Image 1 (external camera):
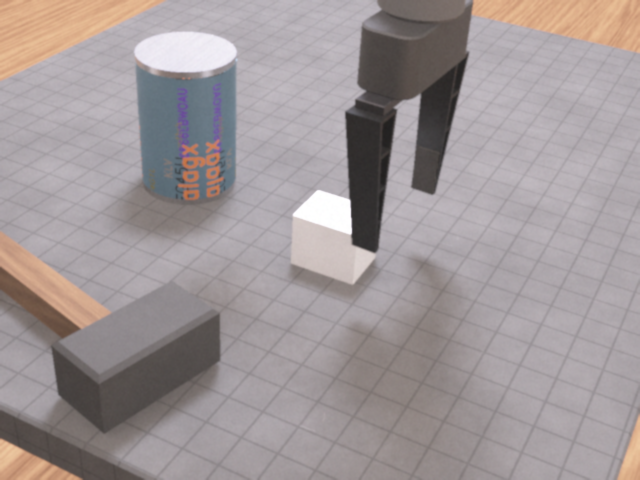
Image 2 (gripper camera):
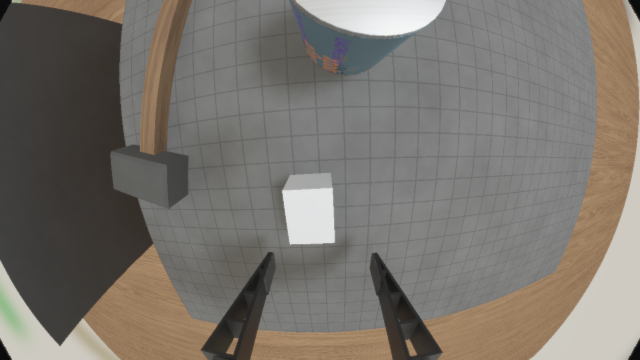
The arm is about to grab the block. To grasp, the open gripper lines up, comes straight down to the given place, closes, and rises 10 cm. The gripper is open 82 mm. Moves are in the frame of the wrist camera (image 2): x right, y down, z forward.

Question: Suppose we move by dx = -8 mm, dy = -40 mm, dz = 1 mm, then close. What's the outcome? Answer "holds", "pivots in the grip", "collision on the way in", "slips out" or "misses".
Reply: holds

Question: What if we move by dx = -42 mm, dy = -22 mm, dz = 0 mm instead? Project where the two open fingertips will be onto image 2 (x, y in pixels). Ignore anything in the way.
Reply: (228, 232) and (321, 236)

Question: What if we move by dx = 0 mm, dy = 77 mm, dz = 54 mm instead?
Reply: (287, 303) and (356, 303)
